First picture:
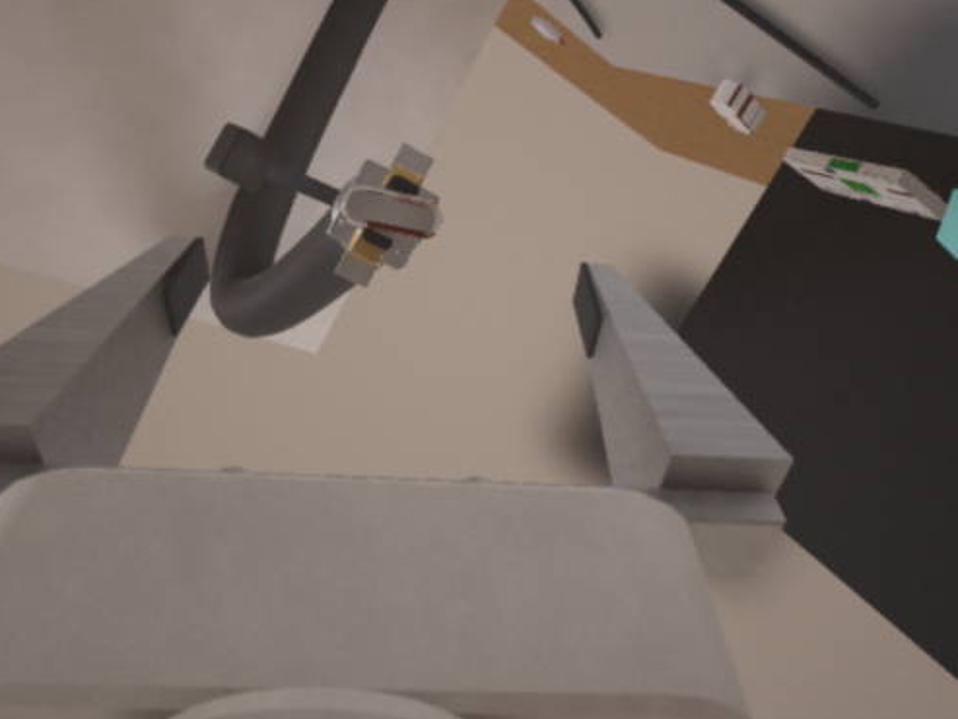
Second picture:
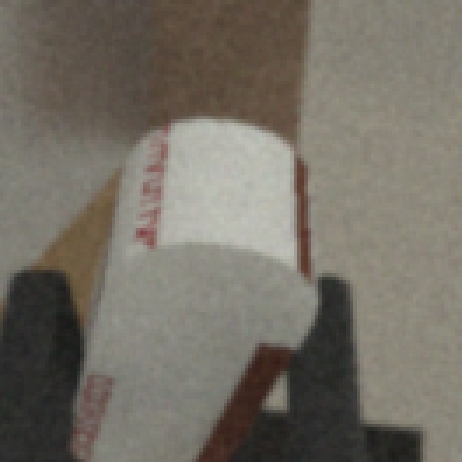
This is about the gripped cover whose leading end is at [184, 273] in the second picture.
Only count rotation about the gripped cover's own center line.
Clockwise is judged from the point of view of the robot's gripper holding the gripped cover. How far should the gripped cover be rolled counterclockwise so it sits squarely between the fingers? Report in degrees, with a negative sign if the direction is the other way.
16
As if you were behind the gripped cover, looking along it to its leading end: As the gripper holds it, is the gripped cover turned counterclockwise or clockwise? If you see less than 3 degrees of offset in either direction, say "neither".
Clockwise
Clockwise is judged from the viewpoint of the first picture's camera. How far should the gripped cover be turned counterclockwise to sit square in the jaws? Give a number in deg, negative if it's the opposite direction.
-16
